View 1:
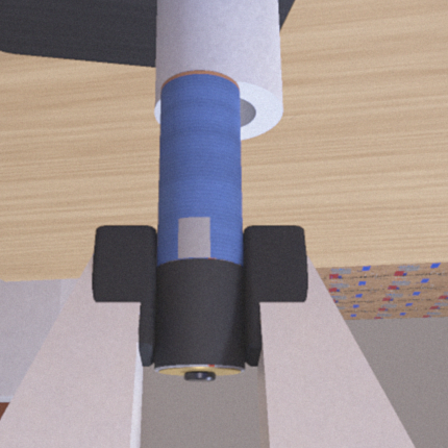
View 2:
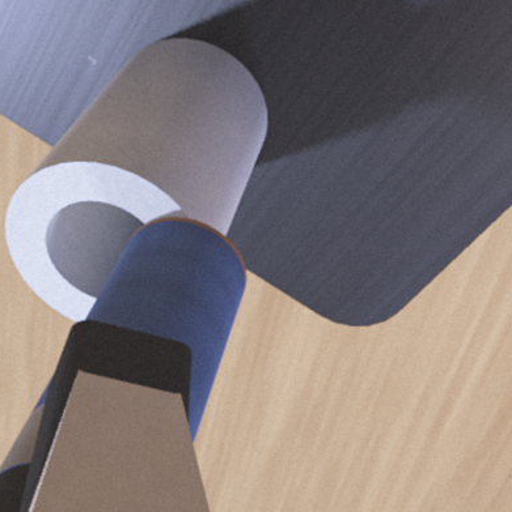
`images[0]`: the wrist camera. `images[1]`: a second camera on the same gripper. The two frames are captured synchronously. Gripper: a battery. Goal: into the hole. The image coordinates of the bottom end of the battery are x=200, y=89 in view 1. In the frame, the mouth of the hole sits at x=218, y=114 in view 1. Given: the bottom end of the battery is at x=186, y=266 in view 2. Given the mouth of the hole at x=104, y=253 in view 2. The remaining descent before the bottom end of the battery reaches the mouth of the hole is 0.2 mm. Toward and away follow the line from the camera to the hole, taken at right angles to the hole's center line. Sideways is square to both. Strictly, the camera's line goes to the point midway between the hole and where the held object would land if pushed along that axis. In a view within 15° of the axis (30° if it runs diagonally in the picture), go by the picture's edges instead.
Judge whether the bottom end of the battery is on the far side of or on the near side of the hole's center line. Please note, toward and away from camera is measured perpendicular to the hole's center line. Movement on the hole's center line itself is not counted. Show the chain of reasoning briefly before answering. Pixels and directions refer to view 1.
View 1: tip at x=200, y=89, hole at x=218, y=114
View 2: tip at x=186, y=266, hole at x=104, y=253
Let g be the gap along the axis, d the offset away from view 1's camera, and s the offset to the right in view 1
s ≈ -3.4 mm
In view 1 it looks -4.4 mm out along the axis: 0.88 g + 0.47 d + 0.01 s = -4.4
In view 2 it looks 8.9 mm across the axis (right is positive): -0.99 d + 0.15 s = 8.9
Solving: g = 0.1 mm, d = -9.5 mm
Final answer: near side
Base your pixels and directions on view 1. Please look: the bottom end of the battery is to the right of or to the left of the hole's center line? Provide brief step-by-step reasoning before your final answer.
Tip at x=200, y=89, hole at x=218, y=114
Gap along the axis ≈ 0.2 mm
Pushed straight in, it lands at x=200, y=89
Its miss has a component of 18.0 px left
Scale that way ≈ 5.32 px/mm
Offset = 18.0 / 5.32 = 3.4 mm
Final answer: left
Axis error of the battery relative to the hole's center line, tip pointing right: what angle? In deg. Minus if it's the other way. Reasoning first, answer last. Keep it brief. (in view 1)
Tip at x=200, y=89
50 mm back along its center line: x=199, y=372
If it were straight, that would be at x=200, y=372
The difference has a component of 0.8 px left
At about 6.4 px/mm, that's 0.8 / 6.4 = 0.1 mm
Its rear end leans asin(0.1 / 50) = 0° that way
Final answer: 0
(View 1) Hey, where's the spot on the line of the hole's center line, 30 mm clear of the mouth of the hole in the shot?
x=220, y=263
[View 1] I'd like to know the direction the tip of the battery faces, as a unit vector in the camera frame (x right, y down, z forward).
[0.00, -0.95, 0.31]
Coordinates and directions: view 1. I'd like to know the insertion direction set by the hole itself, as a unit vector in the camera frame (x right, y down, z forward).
[0.00, -0.95, 0.31]
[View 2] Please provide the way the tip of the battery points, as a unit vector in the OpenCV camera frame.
[0.22, -0.47, 0.85]
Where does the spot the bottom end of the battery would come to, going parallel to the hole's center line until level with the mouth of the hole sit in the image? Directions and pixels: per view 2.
x=186, y=265
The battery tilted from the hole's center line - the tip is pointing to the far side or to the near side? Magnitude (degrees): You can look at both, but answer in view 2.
0°
